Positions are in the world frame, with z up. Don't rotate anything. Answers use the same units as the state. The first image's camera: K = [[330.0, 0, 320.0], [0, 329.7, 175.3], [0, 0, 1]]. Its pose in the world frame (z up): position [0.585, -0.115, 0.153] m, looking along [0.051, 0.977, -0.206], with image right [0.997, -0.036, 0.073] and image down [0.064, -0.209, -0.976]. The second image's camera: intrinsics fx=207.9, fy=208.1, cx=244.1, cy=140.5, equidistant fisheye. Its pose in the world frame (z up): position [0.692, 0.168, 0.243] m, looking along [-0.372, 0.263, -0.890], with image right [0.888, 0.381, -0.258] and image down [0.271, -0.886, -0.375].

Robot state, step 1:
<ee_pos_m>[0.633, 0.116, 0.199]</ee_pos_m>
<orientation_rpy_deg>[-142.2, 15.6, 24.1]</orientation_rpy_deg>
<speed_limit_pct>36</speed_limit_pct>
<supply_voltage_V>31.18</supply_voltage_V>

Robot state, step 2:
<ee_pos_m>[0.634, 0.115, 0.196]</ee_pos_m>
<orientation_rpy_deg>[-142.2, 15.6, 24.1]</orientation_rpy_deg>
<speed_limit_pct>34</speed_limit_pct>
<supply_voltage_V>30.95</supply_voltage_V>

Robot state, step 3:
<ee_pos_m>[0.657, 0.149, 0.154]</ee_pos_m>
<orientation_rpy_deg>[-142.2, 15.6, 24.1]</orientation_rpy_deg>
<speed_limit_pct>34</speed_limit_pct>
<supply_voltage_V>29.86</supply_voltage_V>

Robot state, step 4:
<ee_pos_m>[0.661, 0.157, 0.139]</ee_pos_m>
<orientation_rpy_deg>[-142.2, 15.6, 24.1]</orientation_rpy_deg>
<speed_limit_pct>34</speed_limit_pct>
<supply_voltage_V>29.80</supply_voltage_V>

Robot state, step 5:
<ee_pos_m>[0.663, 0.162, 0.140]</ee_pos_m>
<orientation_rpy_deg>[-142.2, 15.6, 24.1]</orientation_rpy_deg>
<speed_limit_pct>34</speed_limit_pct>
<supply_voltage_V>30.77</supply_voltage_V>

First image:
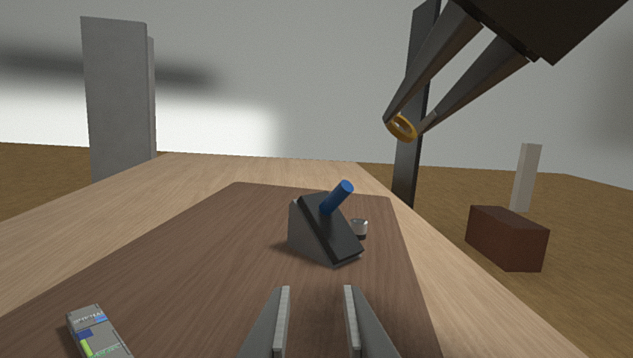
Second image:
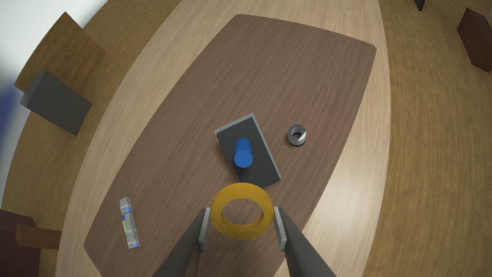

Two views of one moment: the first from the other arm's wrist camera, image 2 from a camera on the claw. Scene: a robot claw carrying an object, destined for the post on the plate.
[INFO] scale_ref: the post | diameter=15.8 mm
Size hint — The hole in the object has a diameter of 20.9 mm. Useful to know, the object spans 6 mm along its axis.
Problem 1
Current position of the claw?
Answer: [0.663, 0.162, 0.140]
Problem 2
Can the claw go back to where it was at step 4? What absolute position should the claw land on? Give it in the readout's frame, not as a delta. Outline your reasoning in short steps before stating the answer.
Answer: Now at [0.663, 0.162, 0.140]
Move by [-0.002, -0.005, -0.001]
x: 0.663 - 0.002 = 0.661
y: 0.162 - 0.005 = 0.157
z: 0.140 - 0.001 = 0.139
Final answer: [0.661, 0.157, 0.139]
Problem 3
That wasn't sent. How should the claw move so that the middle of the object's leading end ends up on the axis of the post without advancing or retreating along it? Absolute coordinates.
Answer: [0.665, 0.162, 0.139]
